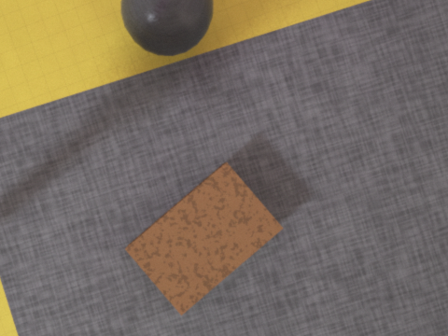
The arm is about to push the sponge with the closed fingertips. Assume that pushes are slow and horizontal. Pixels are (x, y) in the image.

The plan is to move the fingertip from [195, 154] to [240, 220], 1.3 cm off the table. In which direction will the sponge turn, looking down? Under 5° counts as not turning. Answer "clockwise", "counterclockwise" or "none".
clockwise
